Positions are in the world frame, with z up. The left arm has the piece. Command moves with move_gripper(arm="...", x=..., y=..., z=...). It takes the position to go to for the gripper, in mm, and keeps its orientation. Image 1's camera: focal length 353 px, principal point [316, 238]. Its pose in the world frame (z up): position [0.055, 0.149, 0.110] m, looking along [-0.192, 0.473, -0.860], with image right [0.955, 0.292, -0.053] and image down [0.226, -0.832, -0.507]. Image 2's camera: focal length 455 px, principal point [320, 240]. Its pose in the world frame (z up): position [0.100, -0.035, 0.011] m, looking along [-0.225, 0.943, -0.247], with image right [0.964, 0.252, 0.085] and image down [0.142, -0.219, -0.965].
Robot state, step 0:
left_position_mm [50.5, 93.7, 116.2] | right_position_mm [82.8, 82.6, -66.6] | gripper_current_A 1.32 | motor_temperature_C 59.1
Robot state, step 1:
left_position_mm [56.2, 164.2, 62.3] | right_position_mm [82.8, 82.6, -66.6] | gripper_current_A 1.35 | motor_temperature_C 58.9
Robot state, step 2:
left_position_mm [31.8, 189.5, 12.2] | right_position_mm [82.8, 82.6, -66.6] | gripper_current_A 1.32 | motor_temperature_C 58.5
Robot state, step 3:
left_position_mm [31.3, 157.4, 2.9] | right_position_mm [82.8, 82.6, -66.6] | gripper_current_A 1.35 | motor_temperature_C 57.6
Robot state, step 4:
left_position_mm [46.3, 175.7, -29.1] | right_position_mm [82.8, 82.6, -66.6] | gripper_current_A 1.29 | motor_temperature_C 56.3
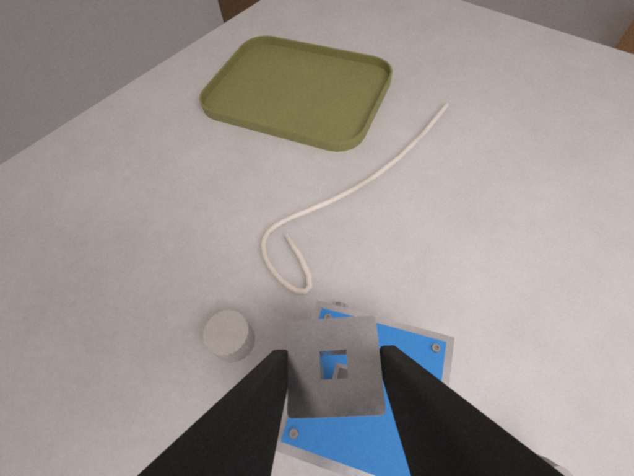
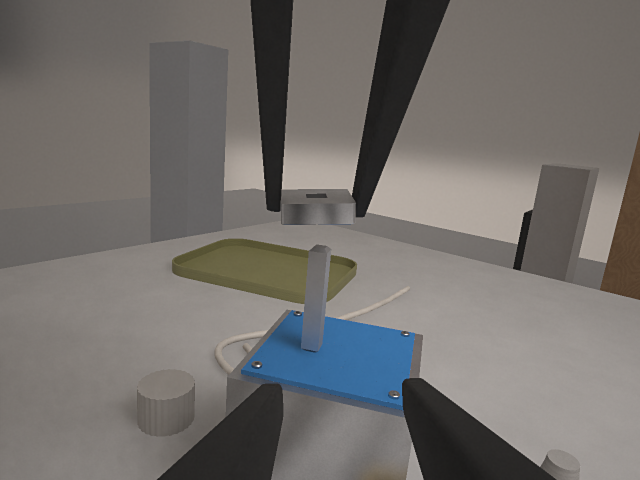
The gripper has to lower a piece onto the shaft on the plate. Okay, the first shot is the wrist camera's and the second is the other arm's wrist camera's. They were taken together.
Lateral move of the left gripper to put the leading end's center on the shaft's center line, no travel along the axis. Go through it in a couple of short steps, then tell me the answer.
Now at [46.3, 175.7, -29.1]
Move by [3.2, 0.8, 0.0]
x: 46.3 + 3.2 = 49.5
y: 175.7 + 0.8 = 176.5
z: -29.1 + 0.0 = -29.1
So: move_gripper(arm="left", x=49.5, y=176.5, z=-29.1)

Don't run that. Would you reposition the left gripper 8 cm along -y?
move_gripper(arm="left", x=46.3, y=95.7, z=-29.1)

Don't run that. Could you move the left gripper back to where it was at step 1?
move_gripper(arm="left", x=56.2, y=164.2, z=62.3)
